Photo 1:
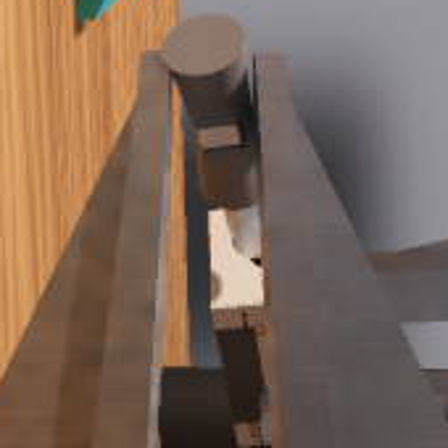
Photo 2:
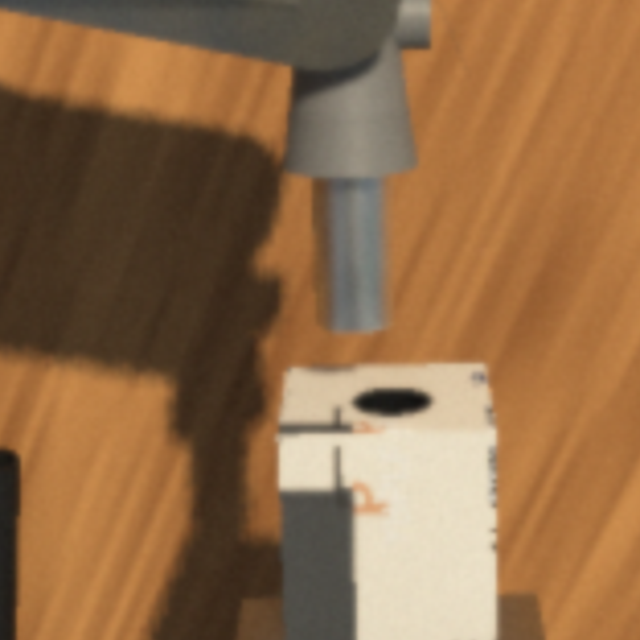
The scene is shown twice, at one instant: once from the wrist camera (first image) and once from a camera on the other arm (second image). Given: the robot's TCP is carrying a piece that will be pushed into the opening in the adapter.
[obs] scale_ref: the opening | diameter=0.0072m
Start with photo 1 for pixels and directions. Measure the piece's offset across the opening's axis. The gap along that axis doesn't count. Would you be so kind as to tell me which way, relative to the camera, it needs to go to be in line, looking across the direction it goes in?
Away from the camera
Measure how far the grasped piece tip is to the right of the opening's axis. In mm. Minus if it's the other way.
-2.1
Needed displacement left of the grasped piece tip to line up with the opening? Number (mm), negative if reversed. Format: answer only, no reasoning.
-2.1
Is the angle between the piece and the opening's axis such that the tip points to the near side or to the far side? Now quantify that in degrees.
0 degrees
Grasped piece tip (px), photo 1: [254, 239]
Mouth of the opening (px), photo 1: [269, 249]
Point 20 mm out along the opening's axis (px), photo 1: [255, 161]
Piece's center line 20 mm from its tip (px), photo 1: [230, 149]
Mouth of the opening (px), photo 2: [392, 401]
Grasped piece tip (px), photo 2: [355, 323]
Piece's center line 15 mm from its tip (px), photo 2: [350, 153]
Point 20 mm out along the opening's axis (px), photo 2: [388, 178]
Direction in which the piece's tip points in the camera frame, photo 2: [0.03, 0.98, 0.20]
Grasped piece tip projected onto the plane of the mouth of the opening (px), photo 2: [356, 394]
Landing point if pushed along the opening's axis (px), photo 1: [259, 267]
